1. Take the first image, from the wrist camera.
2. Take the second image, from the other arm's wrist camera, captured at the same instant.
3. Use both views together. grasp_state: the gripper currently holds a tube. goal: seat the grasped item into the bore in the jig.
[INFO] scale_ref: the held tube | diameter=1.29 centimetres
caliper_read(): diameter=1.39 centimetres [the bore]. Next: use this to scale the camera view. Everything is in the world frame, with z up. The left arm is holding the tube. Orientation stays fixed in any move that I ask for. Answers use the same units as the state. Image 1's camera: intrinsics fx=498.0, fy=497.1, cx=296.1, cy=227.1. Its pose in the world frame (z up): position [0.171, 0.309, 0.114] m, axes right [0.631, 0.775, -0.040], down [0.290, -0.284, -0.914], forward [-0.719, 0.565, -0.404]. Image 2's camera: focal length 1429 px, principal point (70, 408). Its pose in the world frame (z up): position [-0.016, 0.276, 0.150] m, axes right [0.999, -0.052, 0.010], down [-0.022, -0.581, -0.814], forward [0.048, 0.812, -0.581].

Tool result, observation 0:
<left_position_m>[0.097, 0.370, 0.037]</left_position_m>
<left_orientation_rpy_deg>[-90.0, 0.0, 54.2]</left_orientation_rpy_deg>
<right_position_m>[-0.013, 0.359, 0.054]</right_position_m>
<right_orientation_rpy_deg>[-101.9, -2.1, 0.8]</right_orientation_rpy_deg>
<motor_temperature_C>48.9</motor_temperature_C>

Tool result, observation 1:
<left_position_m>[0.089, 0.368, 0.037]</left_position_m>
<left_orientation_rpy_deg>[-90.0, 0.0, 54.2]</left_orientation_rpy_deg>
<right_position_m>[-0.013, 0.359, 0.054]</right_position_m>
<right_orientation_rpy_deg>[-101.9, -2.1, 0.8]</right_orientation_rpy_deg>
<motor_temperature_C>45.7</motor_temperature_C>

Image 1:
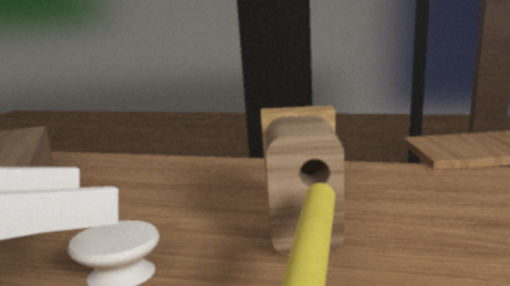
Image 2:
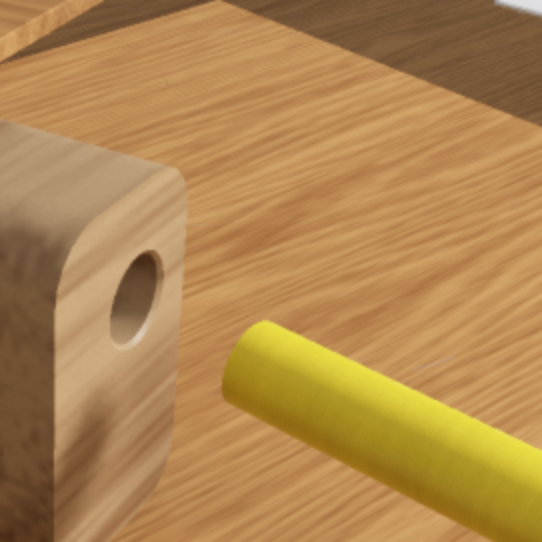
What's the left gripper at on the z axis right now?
0.037 m
